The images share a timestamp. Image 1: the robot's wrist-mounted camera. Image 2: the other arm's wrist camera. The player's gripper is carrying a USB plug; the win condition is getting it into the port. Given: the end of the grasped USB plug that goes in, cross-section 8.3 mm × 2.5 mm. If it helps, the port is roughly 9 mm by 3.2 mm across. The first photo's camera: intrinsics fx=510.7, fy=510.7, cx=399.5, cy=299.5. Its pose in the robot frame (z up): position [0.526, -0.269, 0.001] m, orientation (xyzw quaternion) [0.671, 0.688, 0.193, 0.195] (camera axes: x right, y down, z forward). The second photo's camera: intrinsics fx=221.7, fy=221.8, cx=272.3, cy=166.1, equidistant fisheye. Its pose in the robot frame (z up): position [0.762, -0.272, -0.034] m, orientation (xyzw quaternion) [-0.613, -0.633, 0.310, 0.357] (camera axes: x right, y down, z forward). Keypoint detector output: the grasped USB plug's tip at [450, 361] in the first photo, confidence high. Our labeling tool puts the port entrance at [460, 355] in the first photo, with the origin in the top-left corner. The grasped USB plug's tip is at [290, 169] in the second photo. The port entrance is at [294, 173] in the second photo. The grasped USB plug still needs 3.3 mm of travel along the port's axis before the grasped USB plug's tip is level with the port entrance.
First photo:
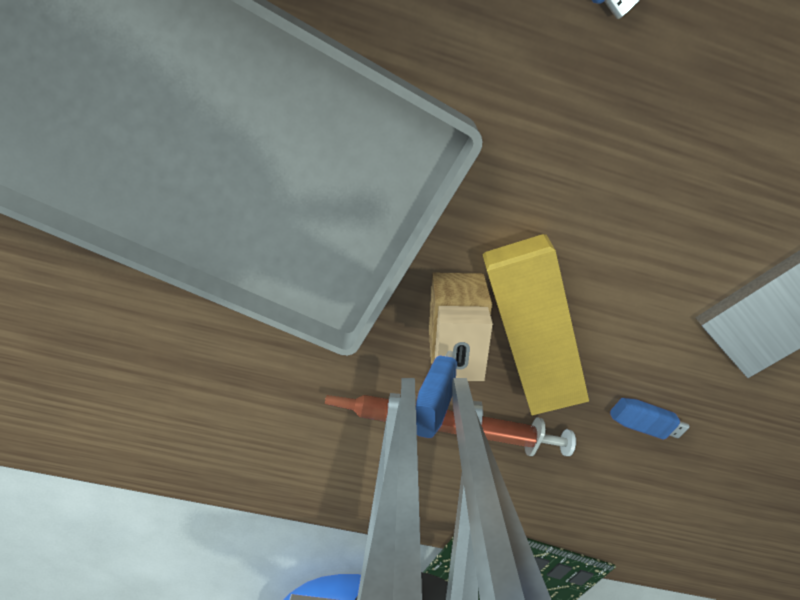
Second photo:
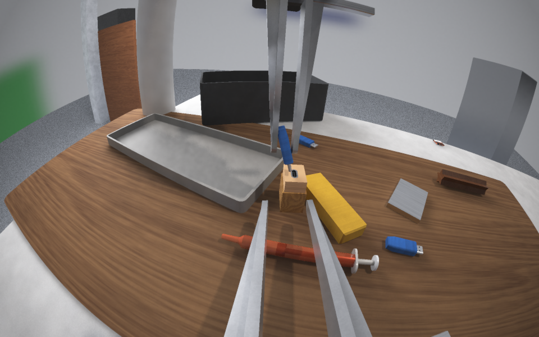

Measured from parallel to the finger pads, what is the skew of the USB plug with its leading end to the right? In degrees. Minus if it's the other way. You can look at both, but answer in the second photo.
+16
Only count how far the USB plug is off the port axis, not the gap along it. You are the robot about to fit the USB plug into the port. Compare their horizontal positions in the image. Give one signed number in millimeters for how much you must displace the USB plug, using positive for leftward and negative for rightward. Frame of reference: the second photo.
-4 mm
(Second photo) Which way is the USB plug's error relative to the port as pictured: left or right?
Left
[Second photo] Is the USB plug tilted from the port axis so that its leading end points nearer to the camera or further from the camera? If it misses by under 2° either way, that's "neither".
nearer
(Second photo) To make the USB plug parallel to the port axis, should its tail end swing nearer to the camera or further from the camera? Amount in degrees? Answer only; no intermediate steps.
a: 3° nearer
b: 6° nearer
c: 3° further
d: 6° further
b
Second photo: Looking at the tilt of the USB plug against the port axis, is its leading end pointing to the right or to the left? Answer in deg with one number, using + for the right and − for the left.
+18
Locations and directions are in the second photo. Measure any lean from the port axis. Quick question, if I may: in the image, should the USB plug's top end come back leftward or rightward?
It should come back 18° rightward.
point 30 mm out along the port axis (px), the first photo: [471, 424]
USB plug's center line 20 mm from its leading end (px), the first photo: [435, 395]
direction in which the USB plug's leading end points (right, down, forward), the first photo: [0.29, -0.37, 0.88]
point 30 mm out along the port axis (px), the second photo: [299, 137]
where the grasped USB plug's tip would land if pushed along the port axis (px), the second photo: [289, 173]
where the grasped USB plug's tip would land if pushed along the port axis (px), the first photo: [449, 355]
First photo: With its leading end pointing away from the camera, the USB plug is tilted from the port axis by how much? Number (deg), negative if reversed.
+12
